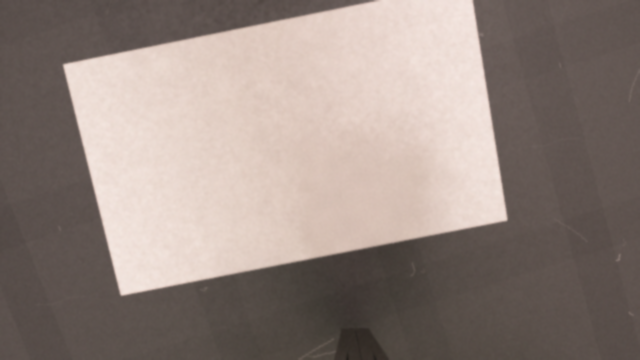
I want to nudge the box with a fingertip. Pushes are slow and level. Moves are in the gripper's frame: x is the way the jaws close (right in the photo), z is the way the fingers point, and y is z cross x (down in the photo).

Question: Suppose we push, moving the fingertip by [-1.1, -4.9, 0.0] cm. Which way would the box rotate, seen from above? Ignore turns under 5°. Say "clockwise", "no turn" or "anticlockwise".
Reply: no turn
